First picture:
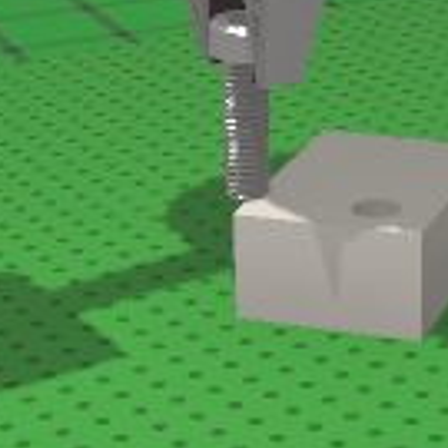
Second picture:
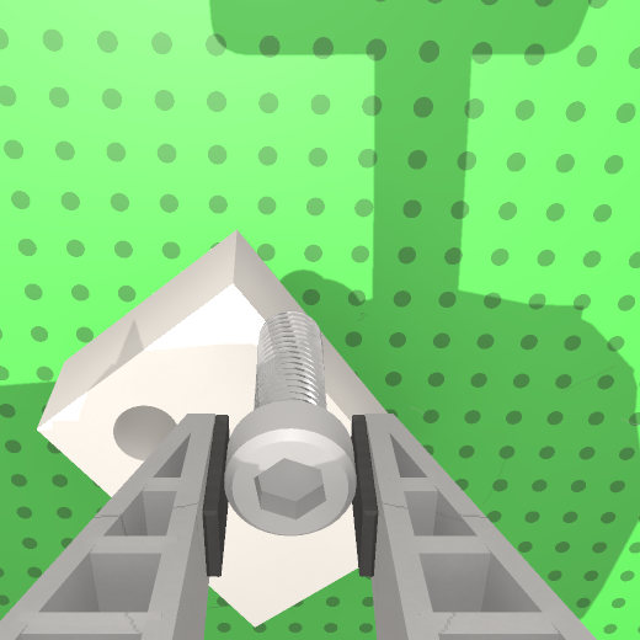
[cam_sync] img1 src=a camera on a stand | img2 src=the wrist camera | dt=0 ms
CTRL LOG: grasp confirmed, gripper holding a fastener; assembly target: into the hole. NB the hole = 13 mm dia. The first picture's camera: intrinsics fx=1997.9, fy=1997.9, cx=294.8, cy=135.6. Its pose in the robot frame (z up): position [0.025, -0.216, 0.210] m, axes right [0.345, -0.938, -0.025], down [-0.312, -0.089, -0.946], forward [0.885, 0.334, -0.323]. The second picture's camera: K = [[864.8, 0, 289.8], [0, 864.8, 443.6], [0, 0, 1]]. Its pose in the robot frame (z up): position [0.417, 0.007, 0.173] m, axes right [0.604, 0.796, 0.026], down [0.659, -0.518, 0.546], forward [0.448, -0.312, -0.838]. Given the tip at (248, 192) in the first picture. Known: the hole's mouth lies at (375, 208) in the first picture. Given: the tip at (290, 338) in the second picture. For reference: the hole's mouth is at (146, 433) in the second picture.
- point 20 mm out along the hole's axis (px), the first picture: (375, 133)
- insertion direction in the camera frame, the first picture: [0.03, 0.95, 0.32]
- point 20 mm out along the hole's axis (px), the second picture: (133, 494)
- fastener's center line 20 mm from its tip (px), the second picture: (290, 392)
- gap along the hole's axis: 0 mm
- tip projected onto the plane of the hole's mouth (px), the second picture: (290, 337)
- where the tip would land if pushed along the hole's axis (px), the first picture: (248, 193)
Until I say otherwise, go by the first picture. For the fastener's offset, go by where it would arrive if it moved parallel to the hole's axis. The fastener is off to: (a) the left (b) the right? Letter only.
a
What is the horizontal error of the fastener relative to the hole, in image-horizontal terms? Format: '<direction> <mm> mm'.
left 33 mm
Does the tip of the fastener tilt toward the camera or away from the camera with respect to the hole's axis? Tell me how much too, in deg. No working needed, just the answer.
1° away
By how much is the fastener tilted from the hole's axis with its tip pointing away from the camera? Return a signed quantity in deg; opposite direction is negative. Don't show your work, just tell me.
1
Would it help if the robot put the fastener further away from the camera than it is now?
No
